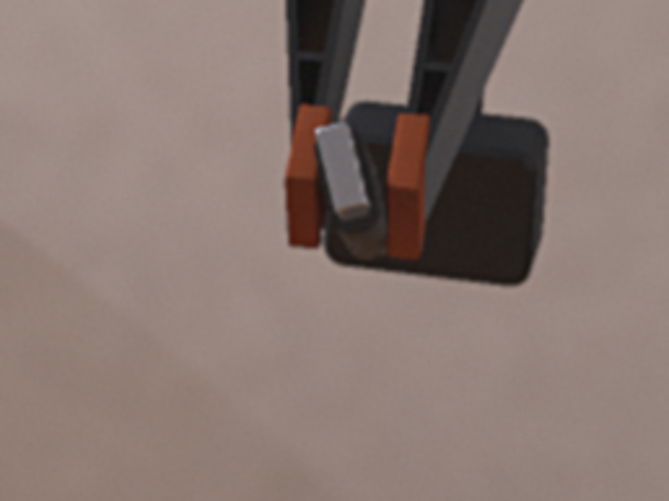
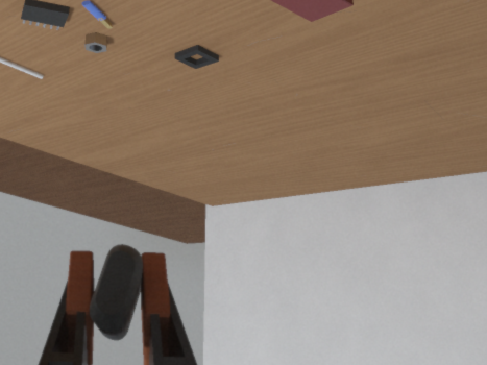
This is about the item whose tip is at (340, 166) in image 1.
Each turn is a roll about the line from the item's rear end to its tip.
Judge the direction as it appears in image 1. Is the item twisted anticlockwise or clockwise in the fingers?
Anticlockwise

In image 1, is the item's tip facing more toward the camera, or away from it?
Toward

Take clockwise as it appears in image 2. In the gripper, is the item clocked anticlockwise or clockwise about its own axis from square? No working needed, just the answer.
Clockwise

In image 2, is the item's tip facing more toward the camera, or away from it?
Away
